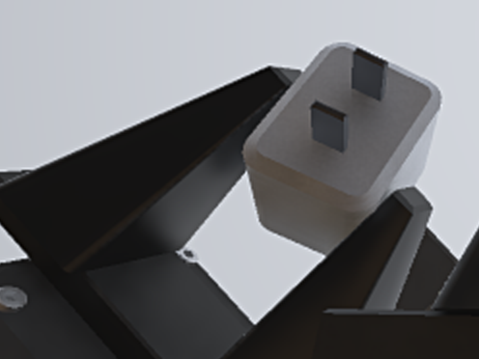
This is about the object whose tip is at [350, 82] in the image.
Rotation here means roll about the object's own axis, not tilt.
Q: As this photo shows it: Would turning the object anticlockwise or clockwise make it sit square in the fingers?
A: Clockwise
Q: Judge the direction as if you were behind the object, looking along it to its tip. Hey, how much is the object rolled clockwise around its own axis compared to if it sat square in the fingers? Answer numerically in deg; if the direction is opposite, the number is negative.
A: 21
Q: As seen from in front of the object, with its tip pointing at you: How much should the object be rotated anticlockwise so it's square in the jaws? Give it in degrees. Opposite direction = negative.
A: -21
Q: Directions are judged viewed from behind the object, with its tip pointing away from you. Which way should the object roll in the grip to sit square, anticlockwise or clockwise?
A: Anticlockwise
